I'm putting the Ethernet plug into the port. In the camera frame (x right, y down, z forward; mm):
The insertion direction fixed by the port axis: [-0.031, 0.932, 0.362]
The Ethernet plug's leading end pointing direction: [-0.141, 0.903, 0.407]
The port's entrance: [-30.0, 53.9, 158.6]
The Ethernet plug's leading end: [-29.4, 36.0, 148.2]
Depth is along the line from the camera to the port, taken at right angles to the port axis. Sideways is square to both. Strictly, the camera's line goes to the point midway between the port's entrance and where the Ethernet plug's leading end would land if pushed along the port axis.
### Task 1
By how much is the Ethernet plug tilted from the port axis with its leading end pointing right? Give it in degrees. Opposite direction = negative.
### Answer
-5.5
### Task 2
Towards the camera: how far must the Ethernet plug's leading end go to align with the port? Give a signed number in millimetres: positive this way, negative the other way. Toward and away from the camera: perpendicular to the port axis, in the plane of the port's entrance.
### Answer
-3.2
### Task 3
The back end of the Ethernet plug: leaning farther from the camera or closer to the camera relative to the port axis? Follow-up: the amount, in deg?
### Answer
closer, 4.3°
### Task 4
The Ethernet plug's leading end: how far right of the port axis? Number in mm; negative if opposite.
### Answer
-0.8
